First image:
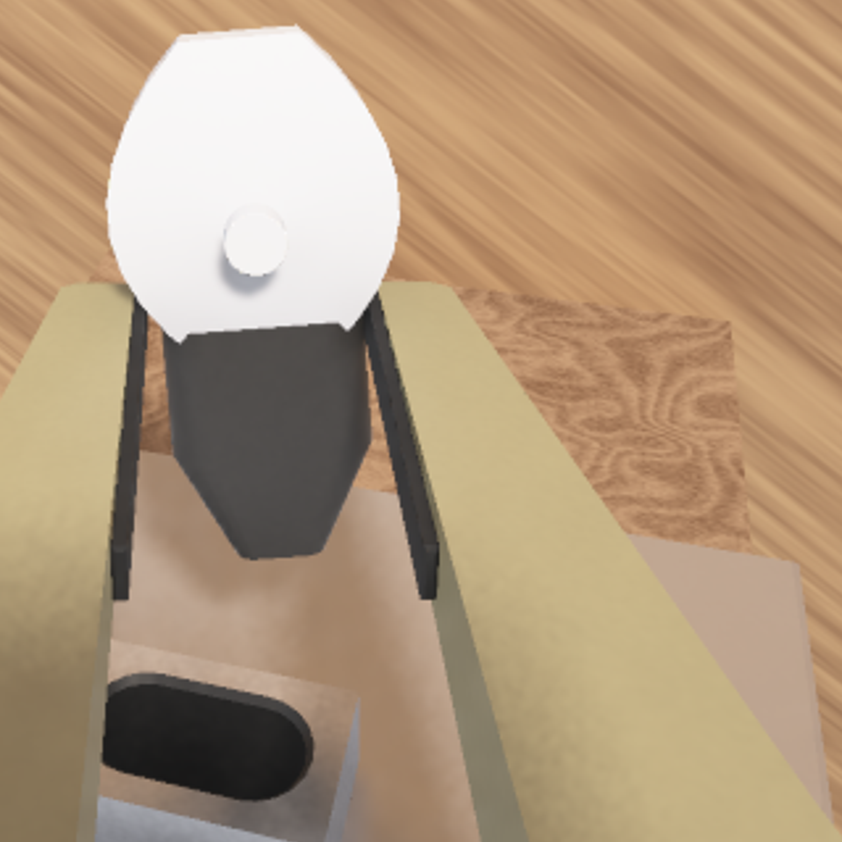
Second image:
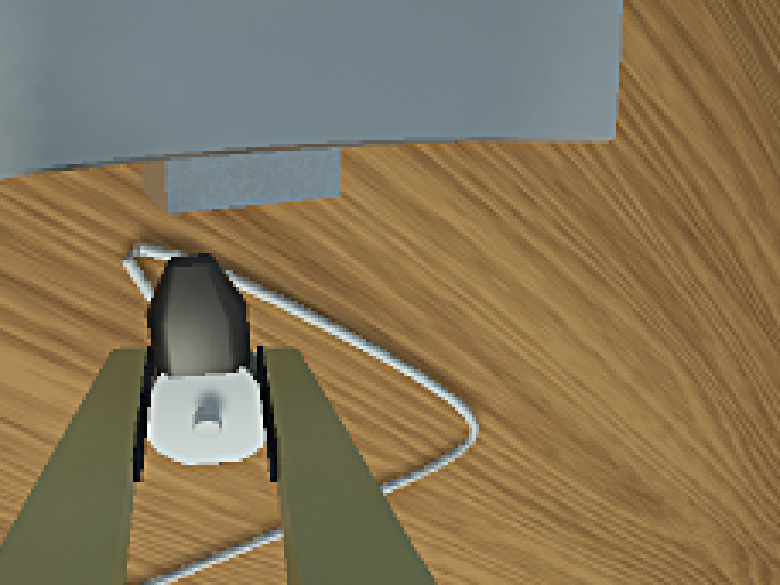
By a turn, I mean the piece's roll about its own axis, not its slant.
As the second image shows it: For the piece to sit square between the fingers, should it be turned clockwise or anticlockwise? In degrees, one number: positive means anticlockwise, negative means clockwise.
-1
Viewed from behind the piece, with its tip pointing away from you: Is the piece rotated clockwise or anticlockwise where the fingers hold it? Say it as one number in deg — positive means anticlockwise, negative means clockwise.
-1
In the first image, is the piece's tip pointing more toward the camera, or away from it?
away
